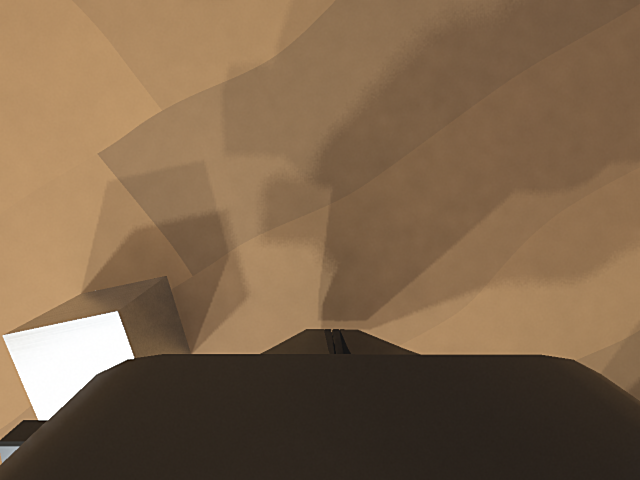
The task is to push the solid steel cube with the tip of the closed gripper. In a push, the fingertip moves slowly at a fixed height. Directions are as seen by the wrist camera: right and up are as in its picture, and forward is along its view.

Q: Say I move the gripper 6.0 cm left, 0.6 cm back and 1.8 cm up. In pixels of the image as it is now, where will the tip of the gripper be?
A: (132, 284)

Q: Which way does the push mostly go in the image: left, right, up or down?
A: left

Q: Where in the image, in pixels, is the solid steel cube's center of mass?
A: (112, 346)

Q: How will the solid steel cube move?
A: It slides, and turns counterclockwise by about 30° (seen from above).
